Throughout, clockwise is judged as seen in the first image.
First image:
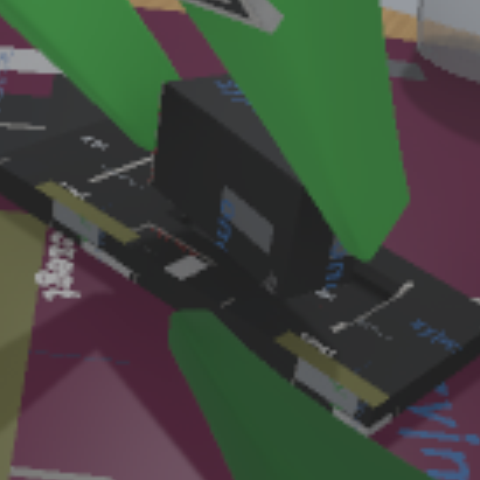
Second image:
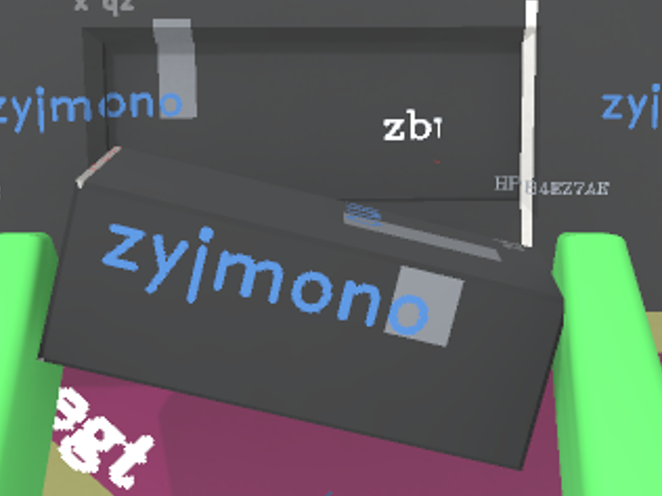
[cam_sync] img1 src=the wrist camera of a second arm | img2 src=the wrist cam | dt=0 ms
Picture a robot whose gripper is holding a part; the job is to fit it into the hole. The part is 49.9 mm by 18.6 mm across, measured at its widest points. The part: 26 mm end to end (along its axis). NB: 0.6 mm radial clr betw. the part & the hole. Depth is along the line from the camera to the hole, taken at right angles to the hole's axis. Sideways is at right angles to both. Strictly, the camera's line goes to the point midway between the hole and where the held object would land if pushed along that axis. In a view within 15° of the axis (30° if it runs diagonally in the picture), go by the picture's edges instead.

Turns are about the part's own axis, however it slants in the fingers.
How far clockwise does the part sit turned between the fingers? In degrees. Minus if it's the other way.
14

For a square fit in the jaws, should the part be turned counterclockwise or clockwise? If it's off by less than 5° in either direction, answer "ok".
counterclockwise
